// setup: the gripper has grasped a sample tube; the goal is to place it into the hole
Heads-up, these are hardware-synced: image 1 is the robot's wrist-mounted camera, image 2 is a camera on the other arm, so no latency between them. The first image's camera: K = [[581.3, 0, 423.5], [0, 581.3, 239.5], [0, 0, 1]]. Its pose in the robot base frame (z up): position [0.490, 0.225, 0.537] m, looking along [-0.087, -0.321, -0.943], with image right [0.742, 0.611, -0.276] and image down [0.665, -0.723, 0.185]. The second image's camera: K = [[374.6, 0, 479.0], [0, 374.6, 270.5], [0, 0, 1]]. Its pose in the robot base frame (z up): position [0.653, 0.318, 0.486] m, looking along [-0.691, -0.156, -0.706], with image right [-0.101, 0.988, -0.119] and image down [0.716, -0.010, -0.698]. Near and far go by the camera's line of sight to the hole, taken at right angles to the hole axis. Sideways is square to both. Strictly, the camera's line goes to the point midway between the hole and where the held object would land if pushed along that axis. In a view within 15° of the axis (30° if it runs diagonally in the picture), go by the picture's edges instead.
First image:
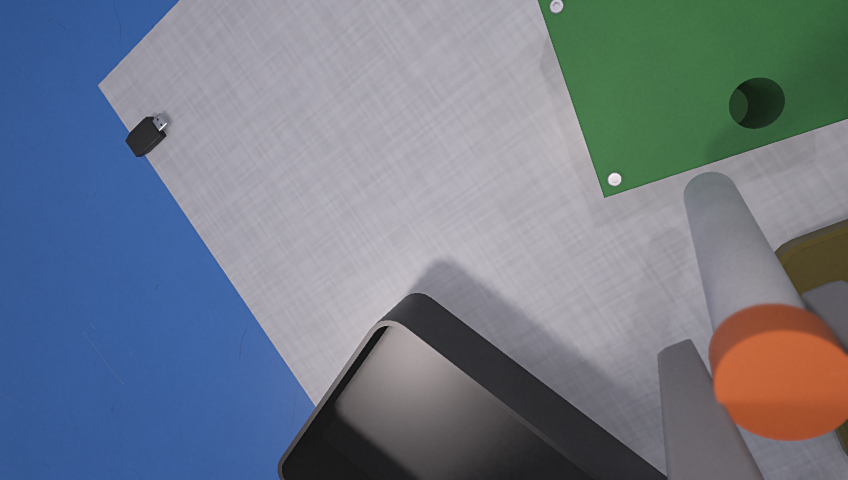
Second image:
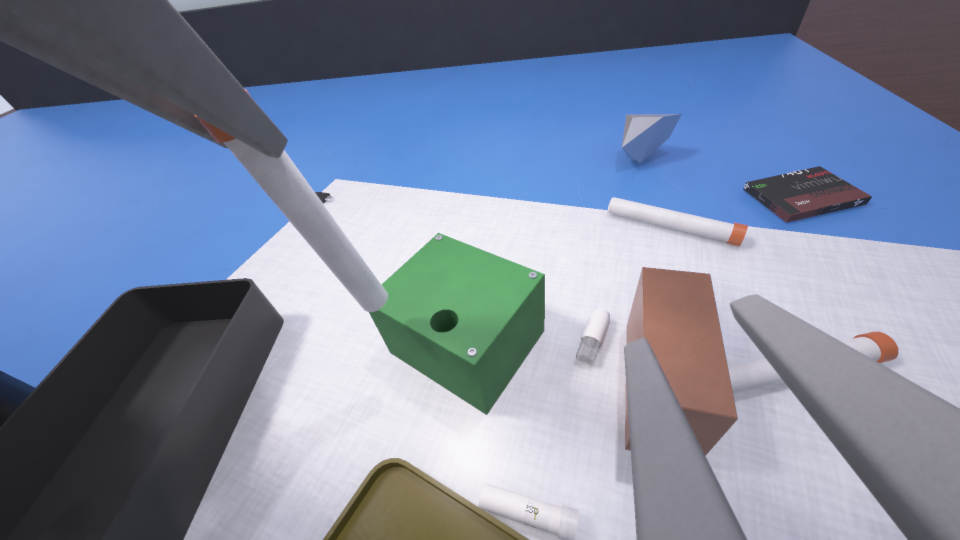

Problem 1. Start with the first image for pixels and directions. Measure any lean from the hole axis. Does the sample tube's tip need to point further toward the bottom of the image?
Yes

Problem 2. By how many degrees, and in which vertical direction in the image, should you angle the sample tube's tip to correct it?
8° down

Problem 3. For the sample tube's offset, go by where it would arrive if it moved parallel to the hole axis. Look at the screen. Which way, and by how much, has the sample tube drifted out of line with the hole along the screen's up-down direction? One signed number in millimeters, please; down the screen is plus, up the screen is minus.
+28.6 mm

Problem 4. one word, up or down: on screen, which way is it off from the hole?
down

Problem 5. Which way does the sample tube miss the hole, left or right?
left

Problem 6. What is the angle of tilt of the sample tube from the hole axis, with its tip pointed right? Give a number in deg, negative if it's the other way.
4

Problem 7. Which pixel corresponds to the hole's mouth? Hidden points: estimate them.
(756, 103)

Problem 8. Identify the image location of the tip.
(709, 194)

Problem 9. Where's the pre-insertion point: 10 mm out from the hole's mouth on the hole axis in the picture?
(764, 102)

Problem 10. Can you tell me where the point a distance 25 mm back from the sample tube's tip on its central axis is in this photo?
(718, 217)

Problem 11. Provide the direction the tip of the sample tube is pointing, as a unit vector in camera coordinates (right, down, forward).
[0.34, -0.32, 0.88]

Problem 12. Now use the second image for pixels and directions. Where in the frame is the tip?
(375, 301)

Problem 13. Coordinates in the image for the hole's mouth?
(444, 320)

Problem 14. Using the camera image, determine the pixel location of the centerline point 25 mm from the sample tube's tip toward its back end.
(352, 271)

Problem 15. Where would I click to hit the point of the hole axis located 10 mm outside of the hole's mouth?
(440, 309)

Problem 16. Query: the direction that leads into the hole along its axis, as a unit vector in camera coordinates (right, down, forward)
[0.12, 0.70, 0.71]

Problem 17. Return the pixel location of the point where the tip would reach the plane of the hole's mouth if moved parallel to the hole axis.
(388, 328)

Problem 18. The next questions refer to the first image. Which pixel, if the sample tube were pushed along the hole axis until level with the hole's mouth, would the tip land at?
(696, 187)
